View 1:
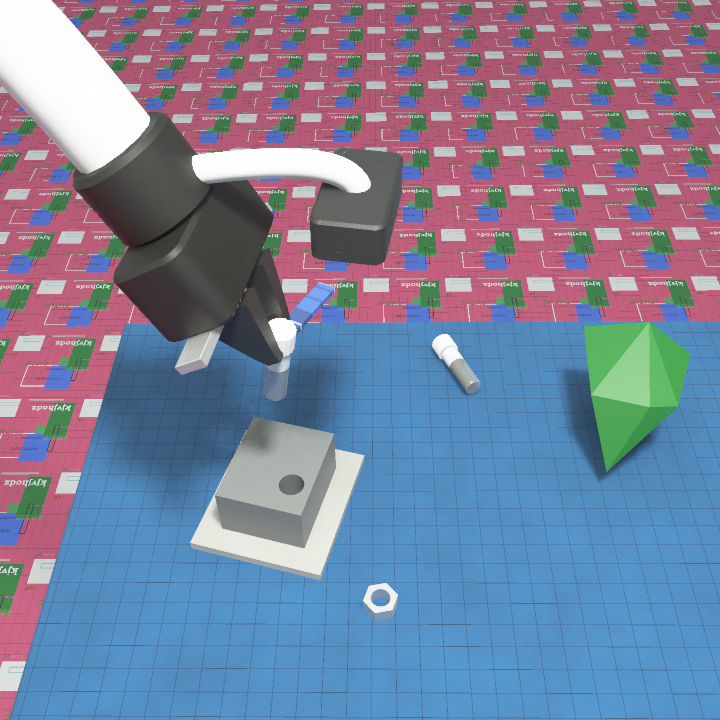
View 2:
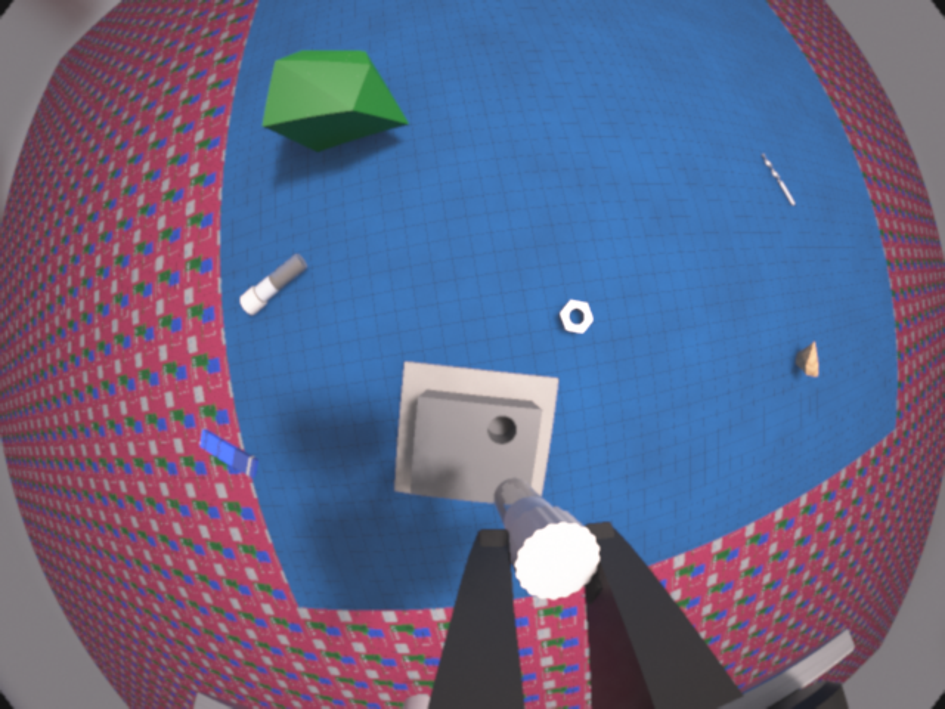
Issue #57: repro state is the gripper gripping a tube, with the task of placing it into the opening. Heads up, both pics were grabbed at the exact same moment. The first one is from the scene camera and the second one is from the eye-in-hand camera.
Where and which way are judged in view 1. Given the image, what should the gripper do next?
Swing the tube's back end 8° to the left and 6° away from the viewer, pivoting on its tip. Shift the tube 3.2 mm to the right and 4.2 mm toward the viewer. Then guide it straight in.
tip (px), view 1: (274,392)
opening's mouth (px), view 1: (291,484)
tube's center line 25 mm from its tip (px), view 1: (277,365)
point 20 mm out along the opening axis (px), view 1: (289,465)
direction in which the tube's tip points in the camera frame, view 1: [-0.13, 0.64, 0.75]
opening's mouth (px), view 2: (502,430)
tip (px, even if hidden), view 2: (513,496)
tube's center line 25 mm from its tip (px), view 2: (527,518)
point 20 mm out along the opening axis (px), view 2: (505,438)
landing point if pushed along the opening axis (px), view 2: (496,437)
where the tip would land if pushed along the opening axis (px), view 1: (285,480)
